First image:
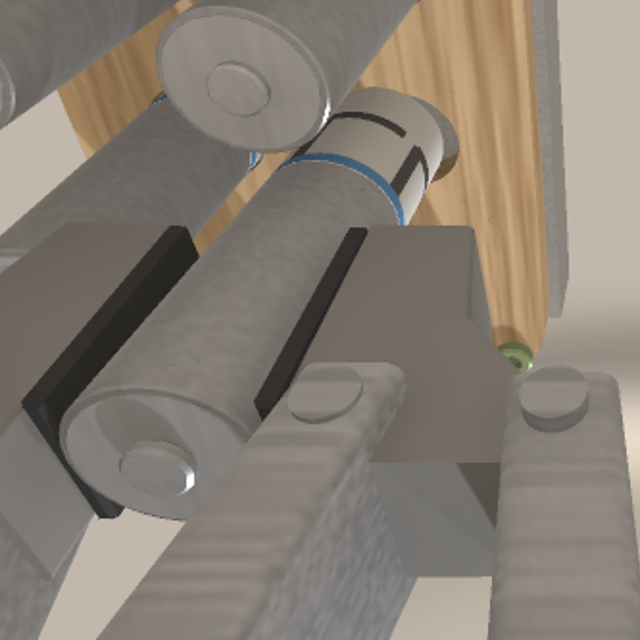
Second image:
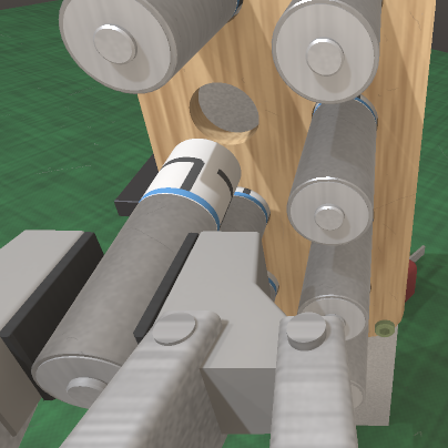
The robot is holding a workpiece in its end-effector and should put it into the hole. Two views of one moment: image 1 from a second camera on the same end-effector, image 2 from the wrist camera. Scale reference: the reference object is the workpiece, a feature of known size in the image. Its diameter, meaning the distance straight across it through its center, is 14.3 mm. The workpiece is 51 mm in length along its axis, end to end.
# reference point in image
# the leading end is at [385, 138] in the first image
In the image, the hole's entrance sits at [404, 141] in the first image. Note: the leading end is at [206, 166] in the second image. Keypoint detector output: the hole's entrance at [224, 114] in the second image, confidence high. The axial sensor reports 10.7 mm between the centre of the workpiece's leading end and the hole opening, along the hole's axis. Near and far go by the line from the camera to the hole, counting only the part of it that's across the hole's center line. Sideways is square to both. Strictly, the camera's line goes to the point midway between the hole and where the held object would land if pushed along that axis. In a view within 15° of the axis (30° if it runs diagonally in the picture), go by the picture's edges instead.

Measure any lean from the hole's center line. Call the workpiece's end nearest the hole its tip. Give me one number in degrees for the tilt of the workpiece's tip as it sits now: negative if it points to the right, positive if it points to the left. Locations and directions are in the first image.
-2°
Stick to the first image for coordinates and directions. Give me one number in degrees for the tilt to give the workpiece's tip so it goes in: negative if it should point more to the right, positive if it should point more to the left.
+2°
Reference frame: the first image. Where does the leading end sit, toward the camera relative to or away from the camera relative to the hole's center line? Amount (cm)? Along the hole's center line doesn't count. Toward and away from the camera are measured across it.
0.68 cm toward
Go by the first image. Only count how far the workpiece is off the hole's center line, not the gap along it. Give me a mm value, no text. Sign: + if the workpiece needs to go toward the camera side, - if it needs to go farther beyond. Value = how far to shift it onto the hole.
-6.8
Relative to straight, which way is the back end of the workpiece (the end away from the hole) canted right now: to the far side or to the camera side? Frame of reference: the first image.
Camera side
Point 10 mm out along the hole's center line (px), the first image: [381, 180]
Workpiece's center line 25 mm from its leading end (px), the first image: [304, 256]
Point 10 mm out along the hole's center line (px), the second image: [211, 136]
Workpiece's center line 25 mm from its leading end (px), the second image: [163, 249]
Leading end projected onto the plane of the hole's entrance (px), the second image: [221, 142]
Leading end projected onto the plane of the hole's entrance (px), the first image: [410, 97]
